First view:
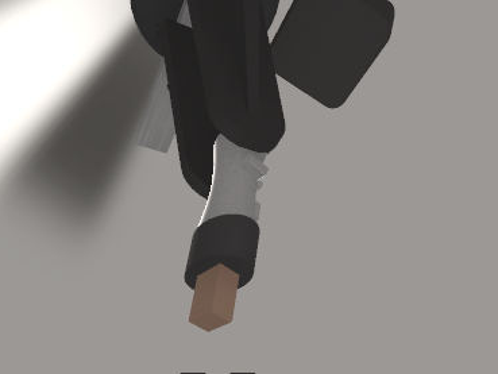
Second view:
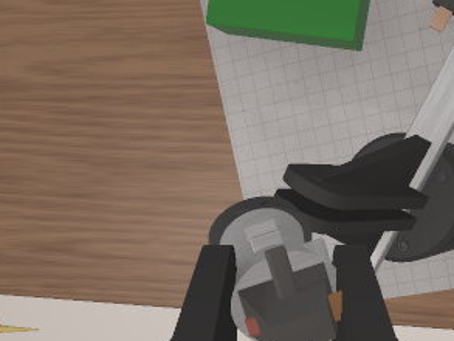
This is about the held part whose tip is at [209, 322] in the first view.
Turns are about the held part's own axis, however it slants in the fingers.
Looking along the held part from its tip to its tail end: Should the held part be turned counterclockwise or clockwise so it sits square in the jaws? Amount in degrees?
Counterclockwise, 16.6°
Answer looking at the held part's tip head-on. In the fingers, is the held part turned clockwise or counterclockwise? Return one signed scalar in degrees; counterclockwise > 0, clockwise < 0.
-16.6
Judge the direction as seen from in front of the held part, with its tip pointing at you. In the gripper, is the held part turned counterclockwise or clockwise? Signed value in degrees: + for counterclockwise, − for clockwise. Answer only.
-16.6
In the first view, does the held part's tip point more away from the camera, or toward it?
Toward
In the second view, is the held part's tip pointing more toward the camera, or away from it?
Away
